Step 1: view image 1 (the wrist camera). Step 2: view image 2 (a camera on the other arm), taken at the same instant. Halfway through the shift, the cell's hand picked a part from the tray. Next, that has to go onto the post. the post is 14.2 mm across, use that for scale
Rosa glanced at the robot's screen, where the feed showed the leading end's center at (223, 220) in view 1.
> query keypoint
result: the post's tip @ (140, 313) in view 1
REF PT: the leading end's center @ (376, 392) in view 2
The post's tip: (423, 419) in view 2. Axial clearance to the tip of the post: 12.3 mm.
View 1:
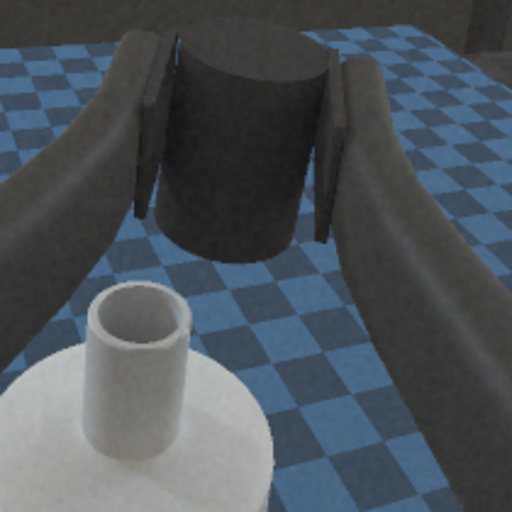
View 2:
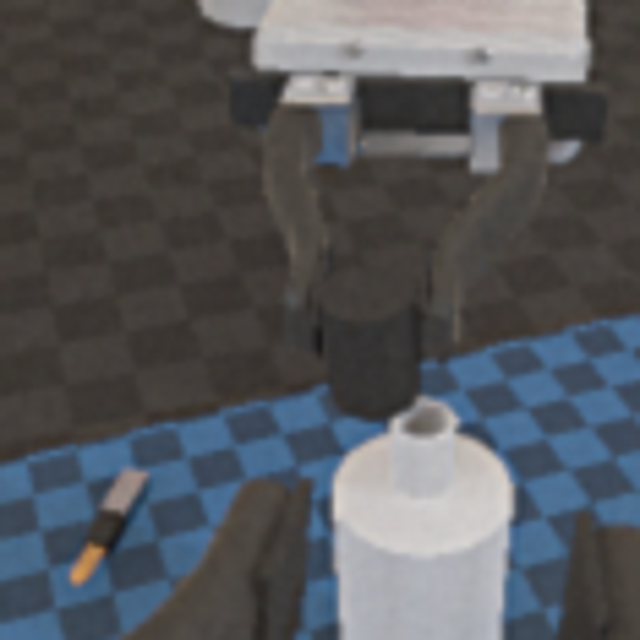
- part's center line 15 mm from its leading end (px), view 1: (241, 124)
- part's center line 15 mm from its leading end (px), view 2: (371, 337)
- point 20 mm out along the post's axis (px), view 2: (425, 349)
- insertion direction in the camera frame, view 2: [0.00, 0.75, 0.66]
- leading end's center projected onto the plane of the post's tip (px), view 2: (376, 434)
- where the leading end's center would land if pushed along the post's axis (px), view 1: (215, 294)
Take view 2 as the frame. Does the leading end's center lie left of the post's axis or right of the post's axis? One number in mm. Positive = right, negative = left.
-10.4
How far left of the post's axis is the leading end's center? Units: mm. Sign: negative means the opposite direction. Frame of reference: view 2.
10.4
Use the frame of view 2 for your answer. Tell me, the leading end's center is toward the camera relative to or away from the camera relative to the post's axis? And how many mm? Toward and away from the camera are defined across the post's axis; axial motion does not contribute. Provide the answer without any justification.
5.1 mm toward
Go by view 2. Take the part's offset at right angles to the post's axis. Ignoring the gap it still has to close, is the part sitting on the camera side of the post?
Yes
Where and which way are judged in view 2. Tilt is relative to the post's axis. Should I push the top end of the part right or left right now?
Right
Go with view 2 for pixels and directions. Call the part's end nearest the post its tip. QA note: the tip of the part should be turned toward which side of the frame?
Left
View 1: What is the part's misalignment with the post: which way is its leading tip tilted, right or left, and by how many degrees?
Left, 3 degrees
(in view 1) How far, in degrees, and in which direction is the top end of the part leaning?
3° to the right
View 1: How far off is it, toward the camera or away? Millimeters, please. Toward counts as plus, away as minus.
-5.5 mm
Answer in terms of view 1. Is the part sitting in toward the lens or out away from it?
out
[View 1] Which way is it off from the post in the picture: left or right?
Right
